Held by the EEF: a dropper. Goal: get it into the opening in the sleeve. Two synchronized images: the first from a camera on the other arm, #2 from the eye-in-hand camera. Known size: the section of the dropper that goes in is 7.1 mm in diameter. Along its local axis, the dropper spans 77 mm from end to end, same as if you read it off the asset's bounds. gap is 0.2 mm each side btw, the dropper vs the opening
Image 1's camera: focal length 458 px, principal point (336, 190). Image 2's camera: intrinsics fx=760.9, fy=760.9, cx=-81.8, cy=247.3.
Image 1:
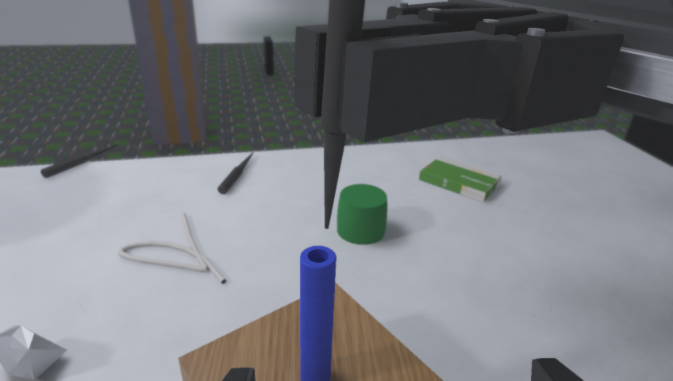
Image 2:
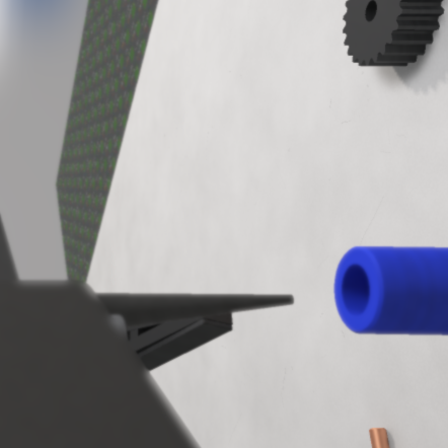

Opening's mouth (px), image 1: (318, 255)
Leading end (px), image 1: (326, 227)
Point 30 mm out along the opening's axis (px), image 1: (320, 180)
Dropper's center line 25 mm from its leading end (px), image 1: (332, 166)
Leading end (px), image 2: (291, 299)
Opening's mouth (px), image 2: (355, 289)
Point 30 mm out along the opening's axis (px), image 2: (146, 286)
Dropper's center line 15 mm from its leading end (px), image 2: (182, 306)
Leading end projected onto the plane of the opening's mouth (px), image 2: (367, 300)
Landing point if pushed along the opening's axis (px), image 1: (325, 252)
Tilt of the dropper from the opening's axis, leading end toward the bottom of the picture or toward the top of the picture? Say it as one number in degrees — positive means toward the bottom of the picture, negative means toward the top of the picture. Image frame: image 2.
-5
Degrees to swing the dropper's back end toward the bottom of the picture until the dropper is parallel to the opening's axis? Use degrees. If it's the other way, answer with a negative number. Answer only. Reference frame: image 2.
-5
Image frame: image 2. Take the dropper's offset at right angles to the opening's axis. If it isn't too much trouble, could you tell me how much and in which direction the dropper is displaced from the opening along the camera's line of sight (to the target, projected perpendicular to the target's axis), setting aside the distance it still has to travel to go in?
3 mm toward the camera
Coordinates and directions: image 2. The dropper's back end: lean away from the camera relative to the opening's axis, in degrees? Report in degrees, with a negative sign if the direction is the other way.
4
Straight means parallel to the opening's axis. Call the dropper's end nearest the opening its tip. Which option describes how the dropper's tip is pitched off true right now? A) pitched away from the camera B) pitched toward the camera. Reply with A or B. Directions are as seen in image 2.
B
